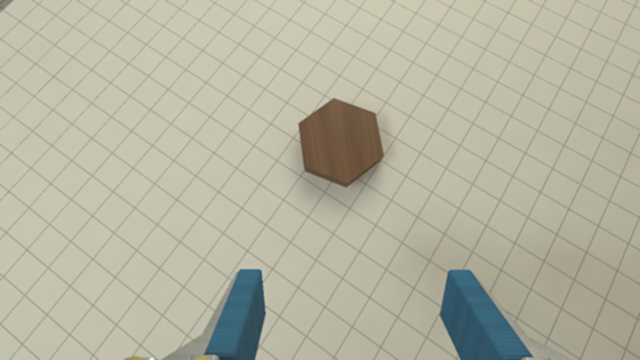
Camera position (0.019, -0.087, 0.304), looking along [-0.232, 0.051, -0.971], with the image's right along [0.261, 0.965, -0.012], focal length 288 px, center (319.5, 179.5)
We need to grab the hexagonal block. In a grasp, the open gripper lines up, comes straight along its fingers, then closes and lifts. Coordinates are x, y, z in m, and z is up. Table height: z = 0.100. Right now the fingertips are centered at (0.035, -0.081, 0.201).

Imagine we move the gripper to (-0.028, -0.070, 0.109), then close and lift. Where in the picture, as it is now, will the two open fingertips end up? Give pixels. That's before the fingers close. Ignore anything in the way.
(285, 176) and (371, 176)

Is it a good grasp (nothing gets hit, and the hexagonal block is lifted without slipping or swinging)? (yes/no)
no
